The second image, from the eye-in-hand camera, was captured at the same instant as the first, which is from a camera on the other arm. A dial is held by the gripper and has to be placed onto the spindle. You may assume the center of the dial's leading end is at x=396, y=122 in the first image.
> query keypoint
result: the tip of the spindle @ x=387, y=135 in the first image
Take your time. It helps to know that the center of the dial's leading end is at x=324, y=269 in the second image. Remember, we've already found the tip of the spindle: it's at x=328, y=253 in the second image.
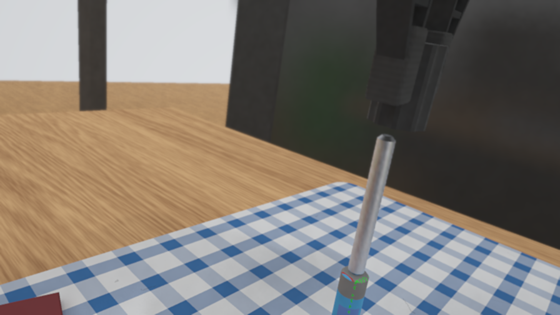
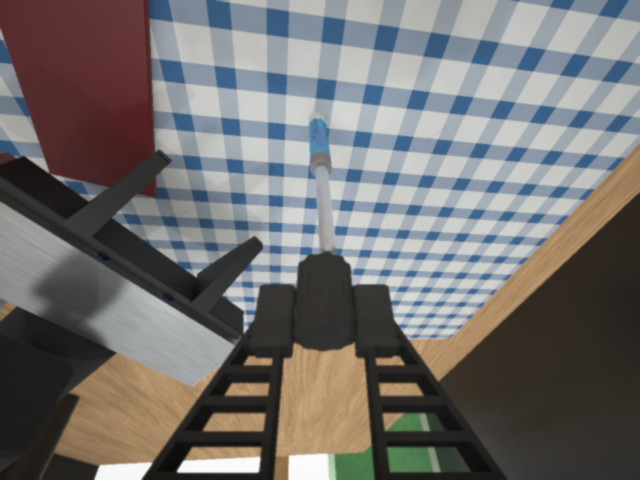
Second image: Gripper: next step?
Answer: Tilt the dial's back end 3.1° right, pivoting on its leading end. Shift the dial 1.7 mm right and 2.1 mm to the near side. Then push it straight on.
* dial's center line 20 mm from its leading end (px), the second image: x=324, y=327
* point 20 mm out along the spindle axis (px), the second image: x=332, y=306
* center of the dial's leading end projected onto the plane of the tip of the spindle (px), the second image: x=323, y=258
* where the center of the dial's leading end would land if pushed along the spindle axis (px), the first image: x=392, y=137
